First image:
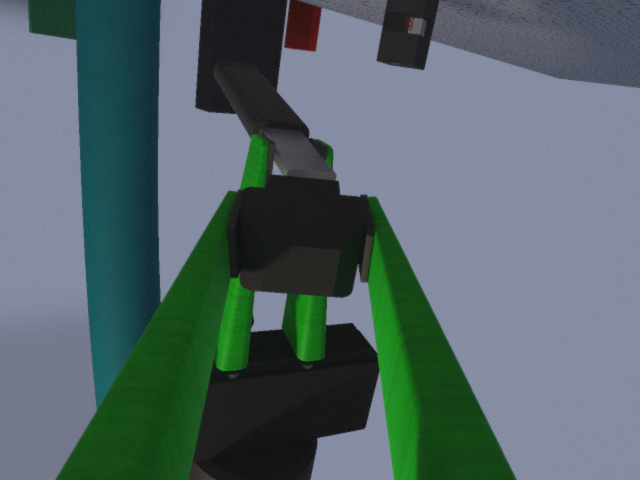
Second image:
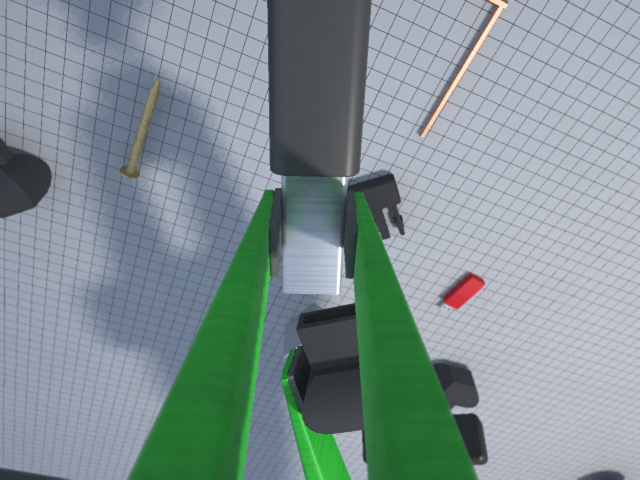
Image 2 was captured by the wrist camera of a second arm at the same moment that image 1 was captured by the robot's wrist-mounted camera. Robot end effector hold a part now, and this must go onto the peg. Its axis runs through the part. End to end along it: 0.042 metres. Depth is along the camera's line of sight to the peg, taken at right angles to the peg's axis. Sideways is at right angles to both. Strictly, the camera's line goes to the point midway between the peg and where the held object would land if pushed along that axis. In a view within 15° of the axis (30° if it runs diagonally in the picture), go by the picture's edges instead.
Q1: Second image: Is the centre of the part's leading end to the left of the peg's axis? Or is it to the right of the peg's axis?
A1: Right
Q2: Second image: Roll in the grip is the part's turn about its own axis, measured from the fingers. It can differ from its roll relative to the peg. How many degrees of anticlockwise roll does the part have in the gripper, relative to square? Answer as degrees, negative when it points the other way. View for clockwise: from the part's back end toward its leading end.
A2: -3
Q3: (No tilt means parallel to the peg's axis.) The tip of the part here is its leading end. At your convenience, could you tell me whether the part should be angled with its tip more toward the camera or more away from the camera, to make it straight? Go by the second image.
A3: Toward
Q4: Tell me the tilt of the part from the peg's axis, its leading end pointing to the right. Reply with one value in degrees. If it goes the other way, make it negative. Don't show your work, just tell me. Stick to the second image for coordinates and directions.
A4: -19
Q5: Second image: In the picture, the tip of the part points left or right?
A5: left
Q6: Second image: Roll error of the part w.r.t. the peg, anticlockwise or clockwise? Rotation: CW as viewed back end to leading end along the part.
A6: Anticlockwise
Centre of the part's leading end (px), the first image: (302, 189)
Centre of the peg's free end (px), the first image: (311, 177)
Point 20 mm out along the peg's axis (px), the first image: (332, 206)
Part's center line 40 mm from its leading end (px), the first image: (300, 267)
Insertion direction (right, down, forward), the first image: [-0.34, -0.55, 0.76]
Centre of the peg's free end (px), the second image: (311, 289)
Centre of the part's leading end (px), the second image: (330, 314)
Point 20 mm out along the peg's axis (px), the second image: (310, 341)
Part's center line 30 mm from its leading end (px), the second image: (355, 387)
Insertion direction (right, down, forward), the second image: [0.03, -0.90, -0.43]
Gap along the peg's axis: 9.3 mm
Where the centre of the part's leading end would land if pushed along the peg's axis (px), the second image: (331, 289)
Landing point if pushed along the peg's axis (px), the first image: (294, 177)
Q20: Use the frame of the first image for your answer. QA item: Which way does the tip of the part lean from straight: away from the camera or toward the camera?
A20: The tip leans 10° away from the camera.
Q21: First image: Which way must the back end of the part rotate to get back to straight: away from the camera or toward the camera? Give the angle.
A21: Away from the camera, 10°
